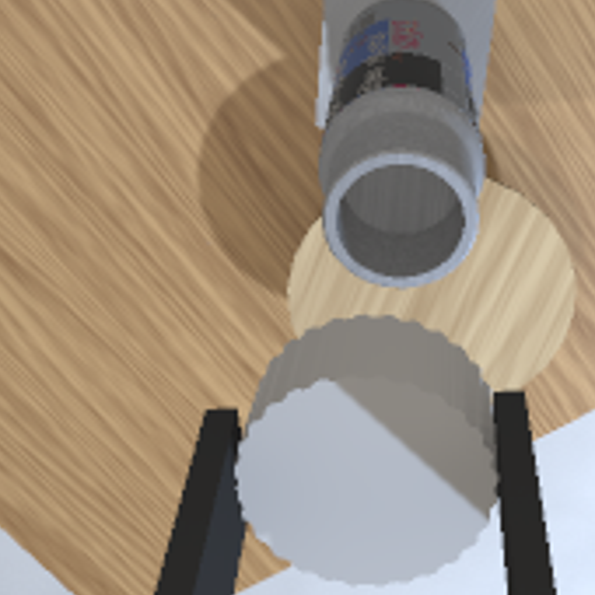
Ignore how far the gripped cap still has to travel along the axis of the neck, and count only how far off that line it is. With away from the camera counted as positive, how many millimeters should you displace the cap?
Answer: -8.7 mm
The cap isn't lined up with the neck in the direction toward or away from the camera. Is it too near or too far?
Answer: Too far
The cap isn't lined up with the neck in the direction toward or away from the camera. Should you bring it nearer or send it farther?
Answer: Nearer
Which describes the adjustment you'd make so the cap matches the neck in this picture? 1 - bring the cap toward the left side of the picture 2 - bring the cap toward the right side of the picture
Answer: 2
